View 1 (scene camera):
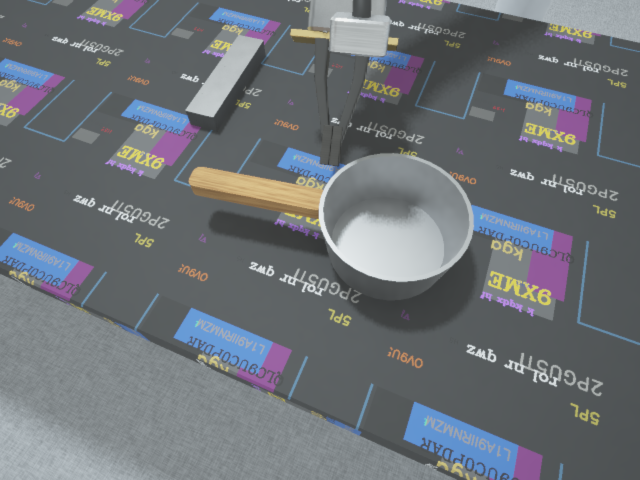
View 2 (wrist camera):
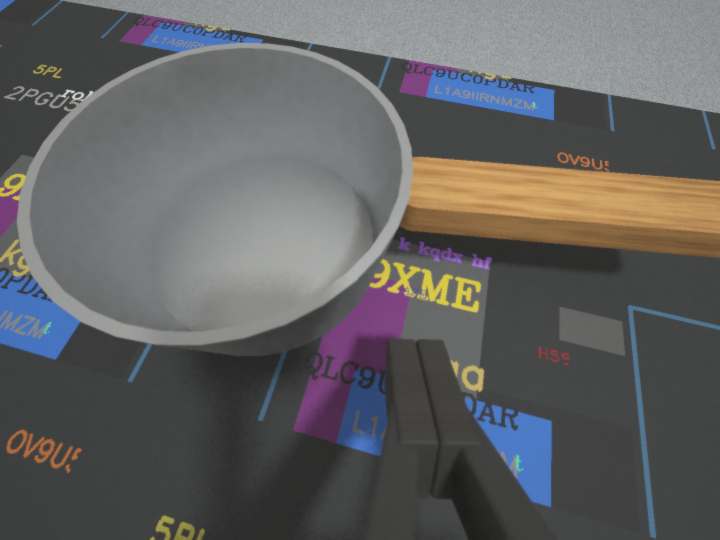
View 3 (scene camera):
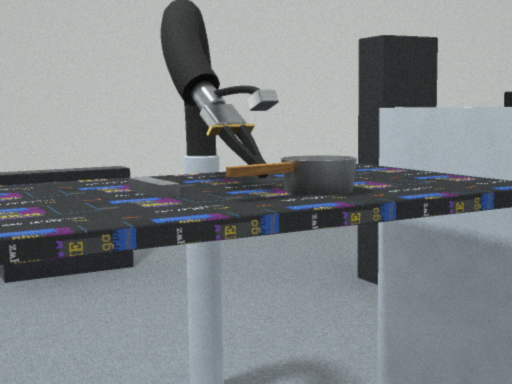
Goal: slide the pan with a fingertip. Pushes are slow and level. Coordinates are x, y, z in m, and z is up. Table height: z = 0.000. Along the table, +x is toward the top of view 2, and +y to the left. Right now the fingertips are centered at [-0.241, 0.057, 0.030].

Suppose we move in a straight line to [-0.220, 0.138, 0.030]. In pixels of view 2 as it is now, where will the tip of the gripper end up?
[179, 302]

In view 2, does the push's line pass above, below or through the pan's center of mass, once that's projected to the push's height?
Below it

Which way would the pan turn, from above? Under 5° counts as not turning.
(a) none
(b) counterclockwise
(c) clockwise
c
